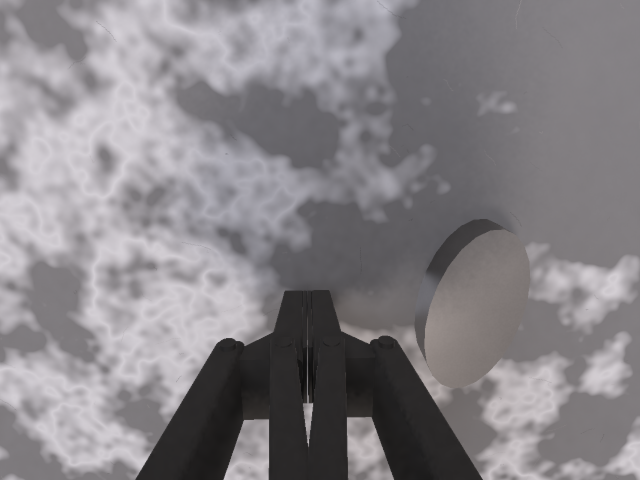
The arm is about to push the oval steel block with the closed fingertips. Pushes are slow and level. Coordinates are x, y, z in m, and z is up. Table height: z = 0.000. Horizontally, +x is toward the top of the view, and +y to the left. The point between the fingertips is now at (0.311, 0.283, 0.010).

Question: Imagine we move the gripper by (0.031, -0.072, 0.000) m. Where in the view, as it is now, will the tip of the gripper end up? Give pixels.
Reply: (509, 232)

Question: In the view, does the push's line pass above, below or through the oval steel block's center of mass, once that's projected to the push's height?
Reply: Above it

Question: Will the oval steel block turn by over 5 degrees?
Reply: Yes

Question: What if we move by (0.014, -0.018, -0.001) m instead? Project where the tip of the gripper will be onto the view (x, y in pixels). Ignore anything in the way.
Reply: (355, 279)
